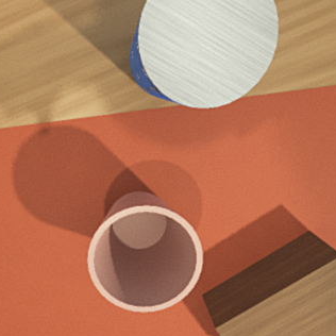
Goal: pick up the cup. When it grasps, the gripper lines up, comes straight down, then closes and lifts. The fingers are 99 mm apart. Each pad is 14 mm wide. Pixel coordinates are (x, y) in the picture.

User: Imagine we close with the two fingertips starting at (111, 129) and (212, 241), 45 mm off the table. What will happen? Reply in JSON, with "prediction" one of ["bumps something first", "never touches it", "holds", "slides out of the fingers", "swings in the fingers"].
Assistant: {"prediction": "slides out of the fingers"}
